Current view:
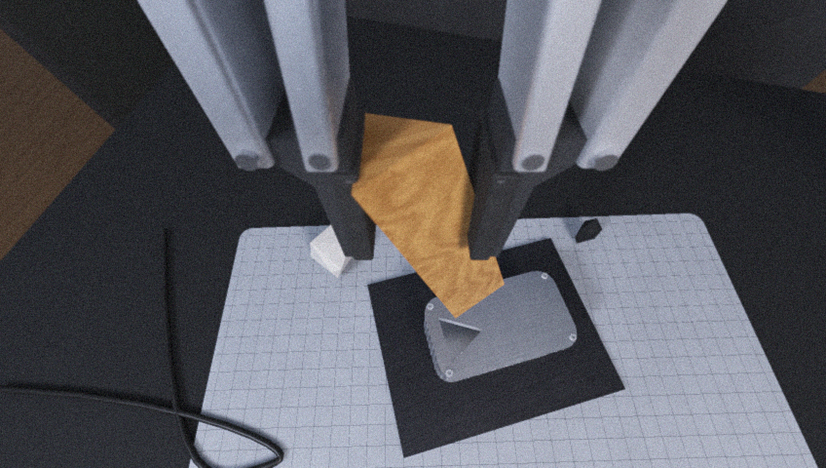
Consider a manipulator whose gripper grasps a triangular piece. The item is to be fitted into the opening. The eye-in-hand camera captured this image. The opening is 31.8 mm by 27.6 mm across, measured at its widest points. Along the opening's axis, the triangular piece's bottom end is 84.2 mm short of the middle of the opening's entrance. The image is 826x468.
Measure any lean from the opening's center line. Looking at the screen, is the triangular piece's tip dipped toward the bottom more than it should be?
Yes
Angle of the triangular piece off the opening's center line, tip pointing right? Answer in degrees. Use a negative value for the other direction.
19.1
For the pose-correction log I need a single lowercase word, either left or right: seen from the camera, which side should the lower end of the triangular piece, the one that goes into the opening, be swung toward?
left
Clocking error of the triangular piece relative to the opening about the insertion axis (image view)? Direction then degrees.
CW 14.8 deg
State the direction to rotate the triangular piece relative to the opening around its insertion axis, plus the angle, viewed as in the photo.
counterclockwise, 14.8°
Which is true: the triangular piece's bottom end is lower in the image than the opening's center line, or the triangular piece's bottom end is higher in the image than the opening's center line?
Higher
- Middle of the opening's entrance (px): [457, 336]
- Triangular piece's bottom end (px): [470, 288]
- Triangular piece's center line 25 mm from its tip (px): [457, 266]
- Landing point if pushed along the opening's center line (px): [453, 323]
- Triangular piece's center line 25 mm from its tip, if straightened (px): [478, 270]
